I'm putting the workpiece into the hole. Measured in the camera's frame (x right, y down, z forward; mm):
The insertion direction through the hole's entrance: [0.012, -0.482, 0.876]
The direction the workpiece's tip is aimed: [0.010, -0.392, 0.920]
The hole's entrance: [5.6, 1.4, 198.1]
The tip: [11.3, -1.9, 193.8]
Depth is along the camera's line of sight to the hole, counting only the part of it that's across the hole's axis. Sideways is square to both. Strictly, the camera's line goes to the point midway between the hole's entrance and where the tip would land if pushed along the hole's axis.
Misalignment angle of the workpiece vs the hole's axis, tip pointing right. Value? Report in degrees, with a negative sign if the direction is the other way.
0

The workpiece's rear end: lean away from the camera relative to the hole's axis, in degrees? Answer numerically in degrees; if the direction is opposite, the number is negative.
-6

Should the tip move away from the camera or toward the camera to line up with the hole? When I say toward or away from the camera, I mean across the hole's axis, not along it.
Away

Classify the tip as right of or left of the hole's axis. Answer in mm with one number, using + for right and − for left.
6.1
